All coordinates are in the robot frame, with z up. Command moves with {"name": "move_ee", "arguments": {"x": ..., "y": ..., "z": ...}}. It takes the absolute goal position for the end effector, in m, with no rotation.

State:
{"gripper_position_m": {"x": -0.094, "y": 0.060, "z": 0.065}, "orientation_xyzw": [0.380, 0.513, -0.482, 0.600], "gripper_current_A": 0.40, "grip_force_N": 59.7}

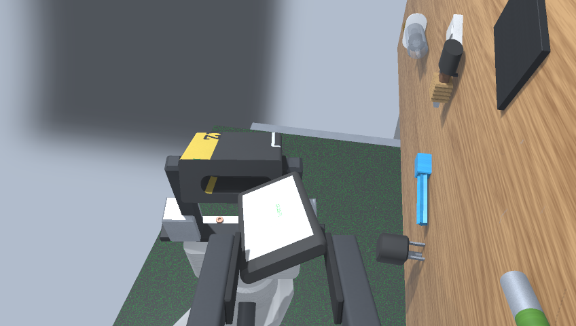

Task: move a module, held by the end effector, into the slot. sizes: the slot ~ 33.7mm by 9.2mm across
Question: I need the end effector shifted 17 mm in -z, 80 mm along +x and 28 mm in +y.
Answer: {"name": "move_ee", "arguments": {"x": -0.014, "y": 0.088, "z": 0.048}}
